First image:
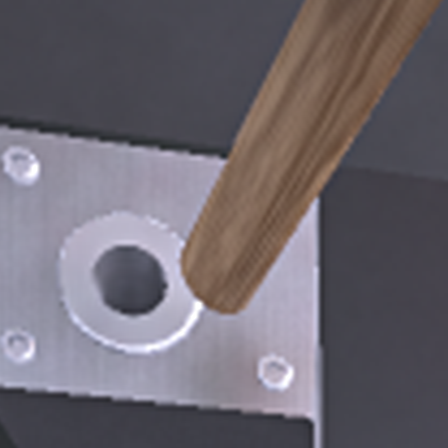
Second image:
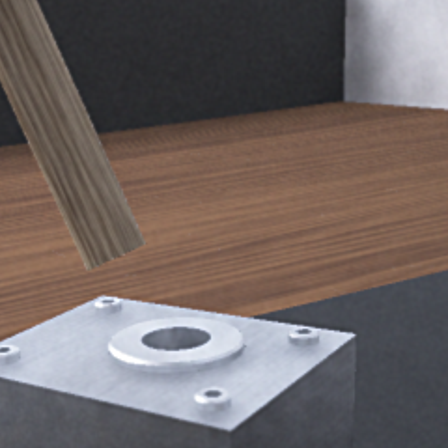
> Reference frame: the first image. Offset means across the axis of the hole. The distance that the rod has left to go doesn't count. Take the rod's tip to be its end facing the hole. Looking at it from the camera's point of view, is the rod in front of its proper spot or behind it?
front
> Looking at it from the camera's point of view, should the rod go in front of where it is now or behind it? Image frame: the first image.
behind
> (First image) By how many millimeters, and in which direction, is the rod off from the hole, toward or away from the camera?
7.3 mm toward the camera
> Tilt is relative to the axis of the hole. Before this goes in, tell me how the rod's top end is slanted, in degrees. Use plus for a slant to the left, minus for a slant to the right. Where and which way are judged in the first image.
-24.7°
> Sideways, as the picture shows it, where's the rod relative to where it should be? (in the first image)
Too far right
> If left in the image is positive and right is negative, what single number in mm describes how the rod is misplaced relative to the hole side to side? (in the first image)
-11.4 mm
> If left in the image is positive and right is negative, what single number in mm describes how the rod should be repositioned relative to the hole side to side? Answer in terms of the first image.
+11.4 mm
